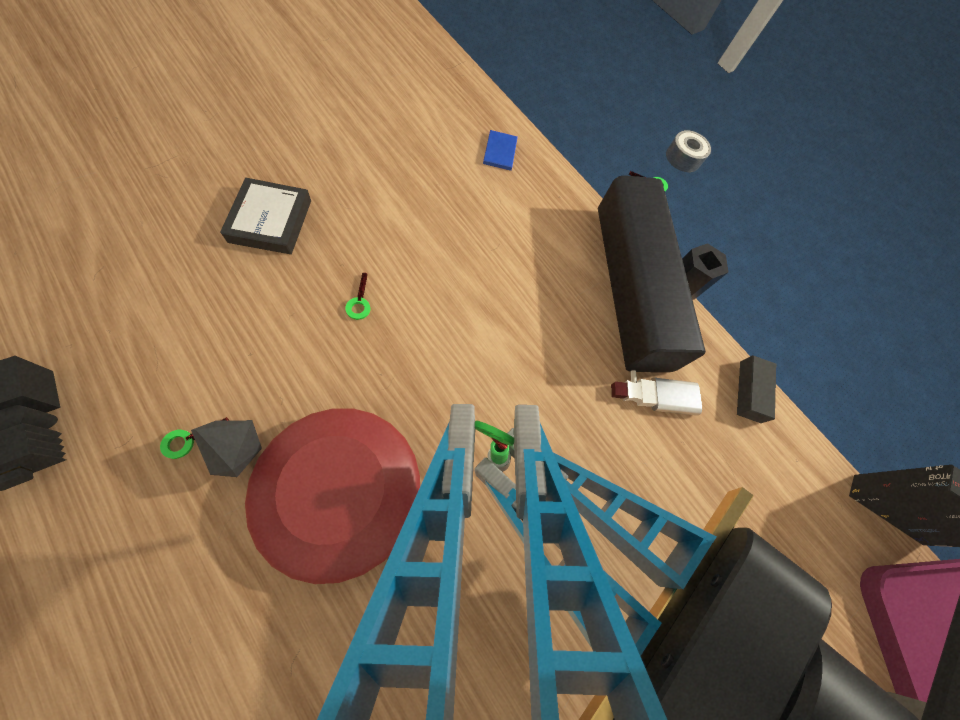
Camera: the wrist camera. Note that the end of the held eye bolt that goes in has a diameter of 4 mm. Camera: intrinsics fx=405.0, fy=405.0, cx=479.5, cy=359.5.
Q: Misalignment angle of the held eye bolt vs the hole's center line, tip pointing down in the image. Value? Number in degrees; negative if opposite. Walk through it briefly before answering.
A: Tip at [503, 444]
30 mm back along its center line: [493, 432]
If it were straight, that would be at [505, 422]
The difference has a component of 9.1 px down in the image
At about 2.72 px/mm, that's 9.1 / 2.72 = 3.3 mm
Its back end leans asin(3.3 / 30) = 6° that way, so its tip points up in the image
Answer: -6
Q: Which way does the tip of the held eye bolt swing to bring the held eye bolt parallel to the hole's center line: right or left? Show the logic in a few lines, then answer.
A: Tip at [503, 444]
30 mm back along its center line: [493, 432]
If it were straight, that would be at [505, 422]
The difference has a component of 12.3 px left
At about 2.82 px/mm, that's 12.3 / 2.82 = 4.4 mm
Its back end leans asin(4.4 / 30) = 8° that way, so its tip points right
Answer: Left
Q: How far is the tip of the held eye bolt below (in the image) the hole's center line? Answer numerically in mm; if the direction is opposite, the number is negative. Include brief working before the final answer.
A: Tip at [503, 444], hole at [499, 446]
Gap along the axis ≈ 10.7 mm
Pushed straight in, it lands at [502, 451]
Its miss has a component of 4.8 px down in the image
Scale that way ≈ 2.22 px/mm
Offset = 4.8 / 2.22 = 2.2 mm
Answer: 2.2
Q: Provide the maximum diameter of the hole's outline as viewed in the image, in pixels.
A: 11 px
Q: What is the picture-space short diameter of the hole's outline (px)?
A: 11 px
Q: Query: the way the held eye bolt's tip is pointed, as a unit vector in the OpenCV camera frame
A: [0.17, 0.34, 0.92]
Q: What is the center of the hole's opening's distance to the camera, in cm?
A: 18.6 cm
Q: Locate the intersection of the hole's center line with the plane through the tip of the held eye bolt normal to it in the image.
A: [500, 439]
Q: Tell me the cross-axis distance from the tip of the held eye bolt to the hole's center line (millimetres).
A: 2.5 mm
